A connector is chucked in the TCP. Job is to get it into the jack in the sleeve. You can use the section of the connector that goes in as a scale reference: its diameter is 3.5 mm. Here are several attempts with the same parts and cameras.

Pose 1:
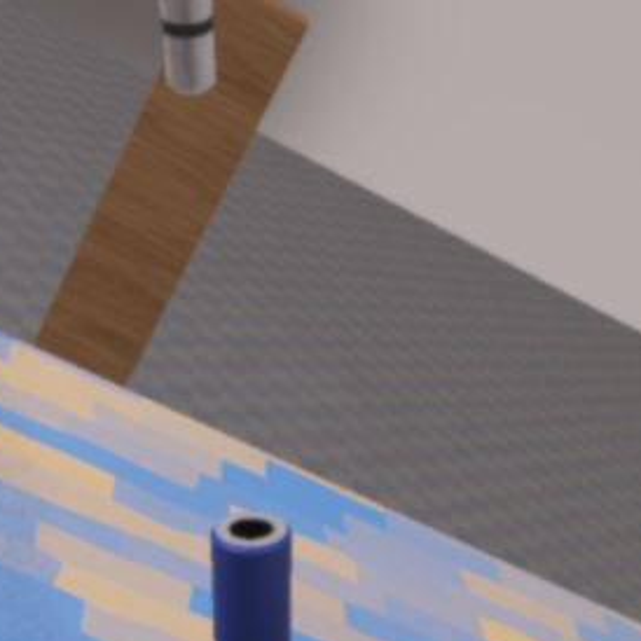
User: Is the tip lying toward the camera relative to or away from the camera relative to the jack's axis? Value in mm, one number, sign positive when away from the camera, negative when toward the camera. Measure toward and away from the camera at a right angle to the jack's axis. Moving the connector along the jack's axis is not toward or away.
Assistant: -0.1
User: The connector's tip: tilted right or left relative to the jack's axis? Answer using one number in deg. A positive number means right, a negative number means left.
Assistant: +2

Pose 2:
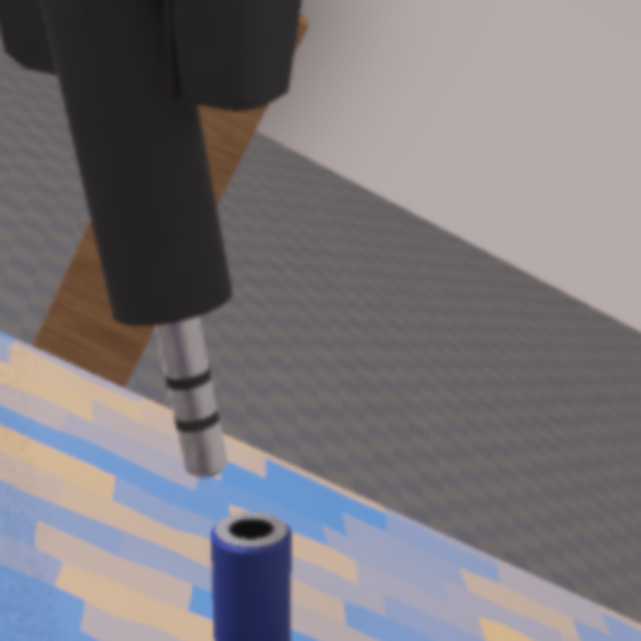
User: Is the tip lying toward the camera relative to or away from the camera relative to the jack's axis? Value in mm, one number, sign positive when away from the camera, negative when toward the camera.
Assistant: -4.0
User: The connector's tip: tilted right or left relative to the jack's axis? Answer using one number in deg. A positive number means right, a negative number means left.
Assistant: +9

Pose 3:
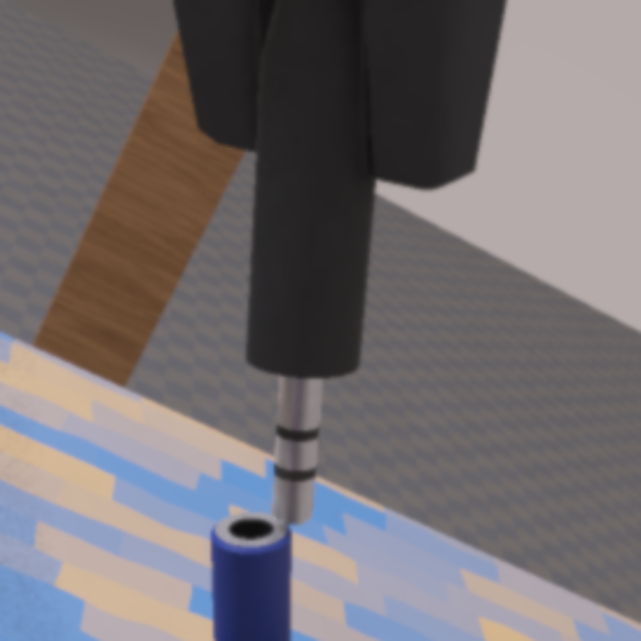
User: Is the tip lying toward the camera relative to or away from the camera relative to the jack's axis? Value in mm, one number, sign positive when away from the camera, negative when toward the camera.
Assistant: +0.4
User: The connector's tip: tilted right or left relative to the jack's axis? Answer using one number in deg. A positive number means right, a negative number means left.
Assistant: -4

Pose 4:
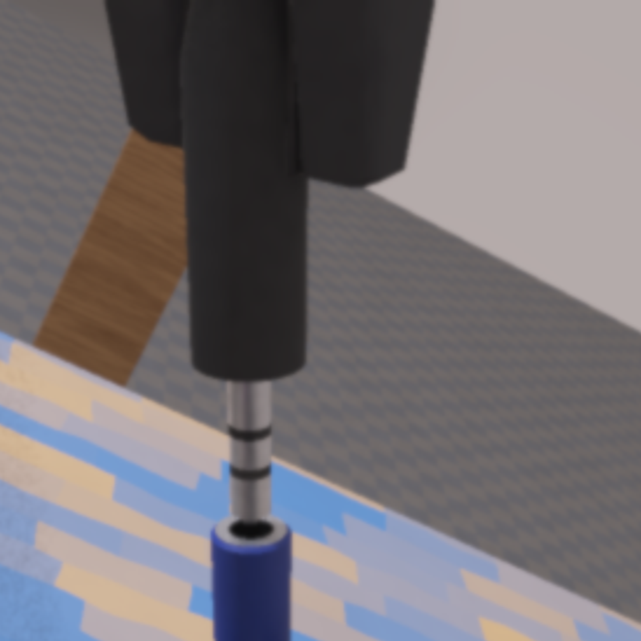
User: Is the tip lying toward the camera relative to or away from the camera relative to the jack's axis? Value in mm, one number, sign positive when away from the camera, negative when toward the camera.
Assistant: 0.0
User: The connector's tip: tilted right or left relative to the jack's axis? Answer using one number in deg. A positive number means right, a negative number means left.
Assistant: 0

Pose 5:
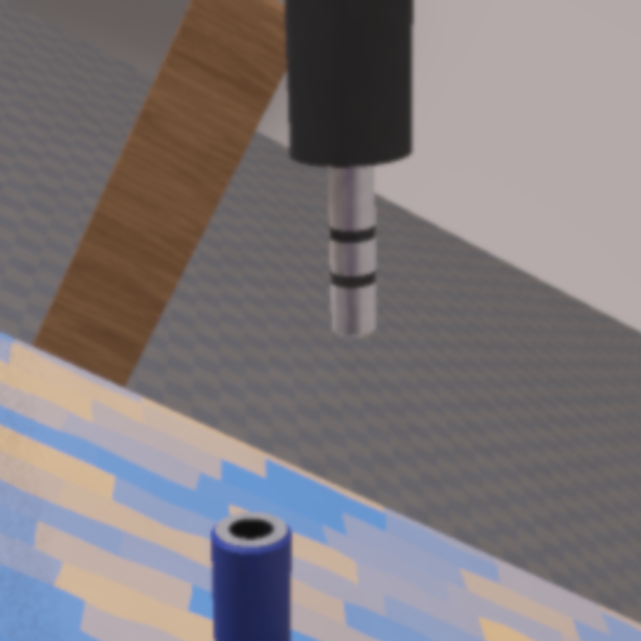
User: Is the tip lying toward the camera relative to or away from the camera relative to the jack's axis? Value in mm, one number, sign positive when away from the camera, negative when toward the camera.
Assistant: +1.8
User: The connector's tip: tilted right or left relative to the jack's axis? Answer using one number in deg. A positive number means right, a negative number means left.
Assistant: +2
